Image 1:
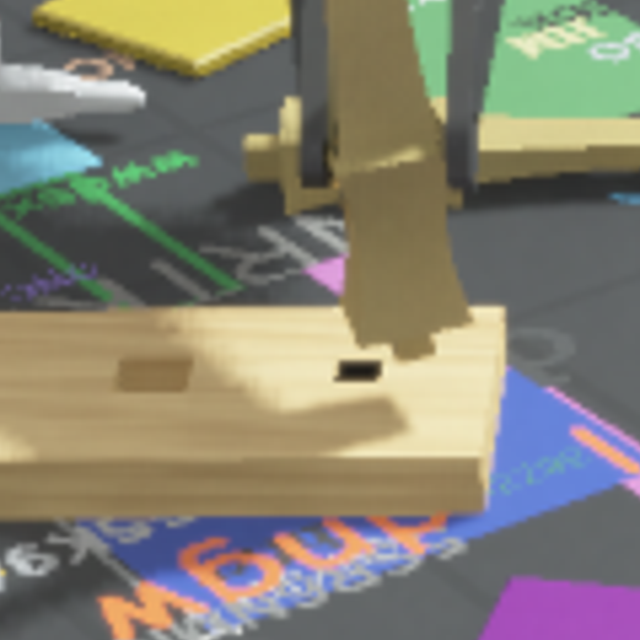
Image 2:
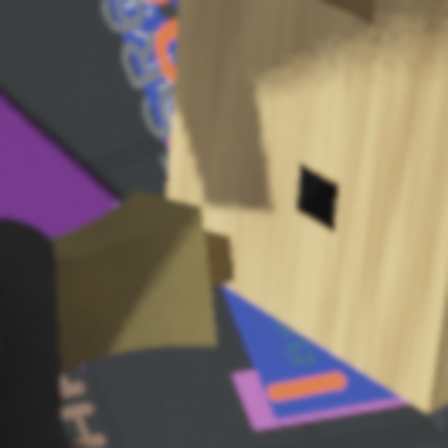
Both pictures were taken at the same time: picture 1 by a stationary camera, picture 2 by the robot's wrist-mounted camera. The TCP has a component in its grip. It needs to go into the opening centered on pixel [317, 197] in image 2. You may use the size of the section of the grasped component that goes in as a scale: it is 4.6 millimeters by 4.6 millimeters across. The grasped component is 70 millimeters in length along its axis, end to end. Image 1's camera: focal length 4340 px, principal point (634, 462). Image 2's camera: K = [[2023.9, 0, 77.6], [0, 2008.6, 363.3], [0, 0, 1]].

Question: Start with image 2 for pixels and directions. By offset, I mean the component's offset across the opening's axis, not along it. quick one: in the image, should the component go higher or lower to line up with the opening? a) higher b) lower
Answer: a
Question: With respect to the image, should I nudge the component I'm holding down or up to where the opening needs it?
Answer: up
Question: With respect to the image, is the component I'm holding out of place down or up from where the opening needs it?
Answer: down
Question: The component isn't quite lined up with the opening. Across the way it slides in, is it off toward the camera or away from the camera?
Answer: away
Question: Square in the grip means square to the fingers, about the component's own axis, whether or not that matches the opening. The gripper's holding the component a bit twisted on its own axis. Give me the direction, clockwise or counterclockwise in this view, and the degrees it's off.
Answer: Counterclockwise, 18.5°
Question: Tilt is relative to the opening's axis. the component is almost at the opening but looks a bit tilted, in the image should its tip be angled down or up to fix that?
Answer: its tip should be angled up.
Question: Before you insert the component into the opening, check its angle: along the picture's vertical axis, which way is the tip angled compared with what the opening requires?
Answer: Down
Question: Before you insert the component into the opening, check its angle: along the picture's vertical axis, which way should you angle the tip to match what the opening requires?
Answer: Up
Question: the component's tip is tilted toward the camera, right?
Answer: yes
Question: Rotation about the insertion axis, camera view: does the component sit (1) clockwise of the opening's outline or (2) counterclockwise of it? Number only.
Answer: 2
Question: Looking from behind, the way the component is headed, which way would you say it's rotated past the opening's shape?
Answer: Counterclockwise.
